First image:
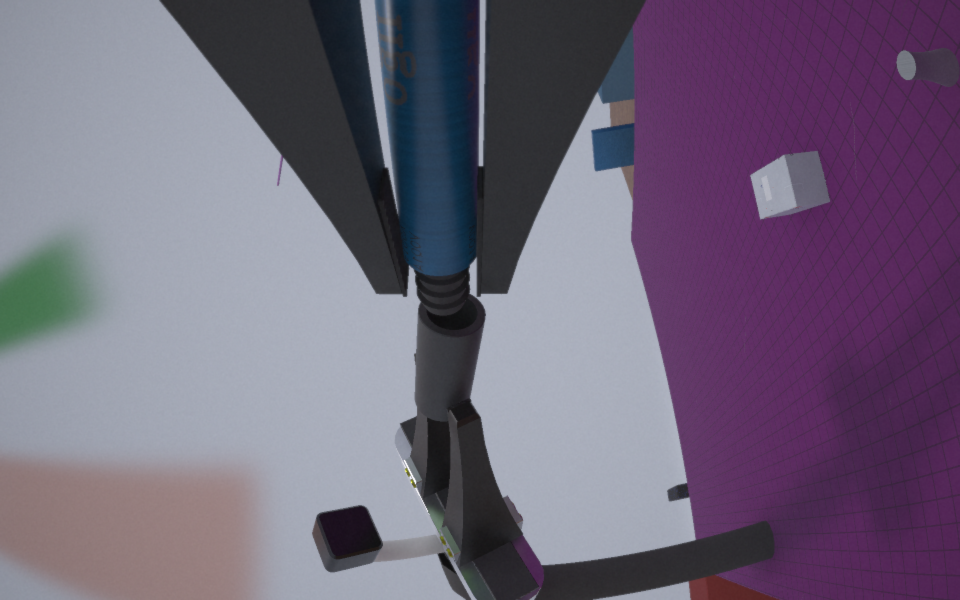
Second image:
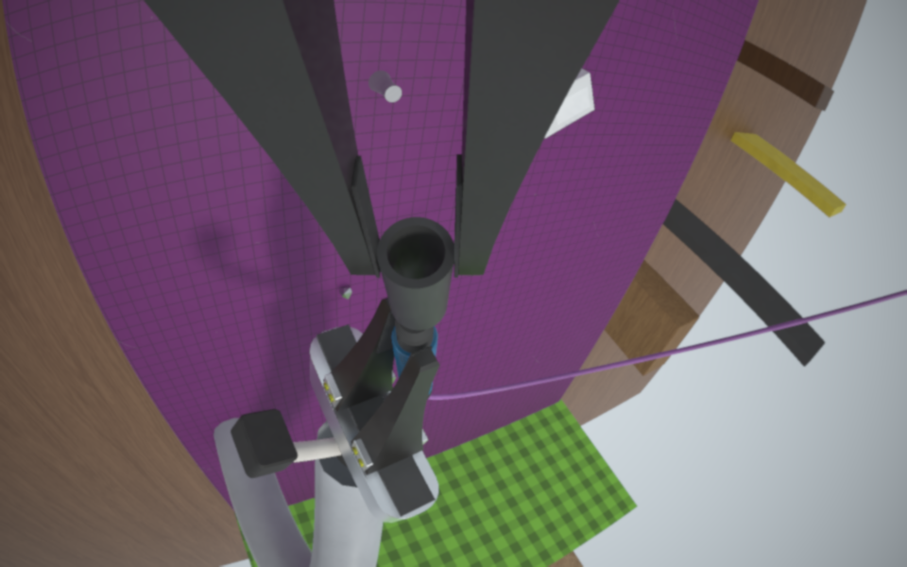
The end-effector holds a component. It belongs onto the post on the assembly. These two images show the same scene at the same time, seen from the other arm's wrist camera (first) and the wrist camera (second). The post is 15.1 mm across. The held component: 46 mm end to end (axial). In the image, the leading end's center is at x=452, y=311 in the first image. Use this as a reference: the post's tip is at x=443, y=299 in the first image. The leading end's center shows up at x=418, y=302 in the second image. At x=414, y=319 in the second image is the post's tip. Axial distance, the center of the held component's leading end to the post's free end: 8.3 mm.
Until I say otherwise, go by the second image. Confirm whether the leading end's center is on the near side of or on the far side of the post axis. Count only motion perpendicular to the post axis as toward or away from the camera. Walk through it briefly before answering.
The second image: leading end at x=418, y=302, post at x=414, y=319
The first image: leading end at x=452, y=311, post at x=443, y=299
Let g be the gap along the axis, d the offset away from the second image's camera, and s the offset to the right in the second image
s ≈ 1.7 mm
In the second image it looks 5.9 mm out along the axis: 0.38 g + 0.92 d - 0.01 s = 5.9
In the first image it looks 3.6 mm out along the axis: 0.67 g - 0.26 d - 0.7 s = 3.6
Solving: g = 8.3 mm, d = 3.0 mm
Final answer: Far side

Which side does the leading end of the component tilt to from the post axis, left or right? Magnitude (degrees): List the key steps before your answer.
Leading end at x=418, y=302
30 mm back along its center line: x=417, y=273
If it were straight, that would be at x=419, y=261
The difference has a component of 2.0 px left
At about 3.33 px/mm, that's 2.0 / 3.33 = 0.6 mm
Its back end leans asin(0.6 / 30) = 1° that way, so its leading end points right
Final answer: 1° right

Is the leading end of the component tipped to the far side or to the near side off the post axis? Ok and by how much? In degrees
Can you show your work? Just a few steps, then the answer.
If it were straight, the component would be seen about 25° from end-on
It's seen about 17° from end-on
Its back end leans 25 - 17 = 8° to the near side, so its leading end points to the far side
Final answer: 8° to the far side
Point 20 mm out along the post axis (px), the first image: x=446, y=341
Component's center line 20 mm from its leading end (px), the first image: x=447, y=353
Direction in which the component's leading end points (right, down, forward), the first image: [0.11, -0.71, -0.69]
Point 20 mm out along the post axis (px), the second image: x=414, y=296
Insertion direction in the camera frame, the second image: [-0.06, 0.44, 0.89]
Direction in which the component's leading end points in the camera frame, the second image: [-0.04, 0.32, 0.95]
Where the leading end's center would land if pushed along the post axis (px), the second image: x=418, y=311
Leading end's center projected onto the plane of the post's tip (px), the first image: x=451, y=292

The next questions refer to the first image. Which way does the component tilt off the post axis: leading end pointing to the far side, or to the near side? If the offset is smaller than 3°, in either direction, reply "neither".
Far side

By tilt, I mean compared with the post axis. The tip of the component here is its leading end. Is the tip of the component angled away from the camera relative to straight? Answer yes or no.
yes
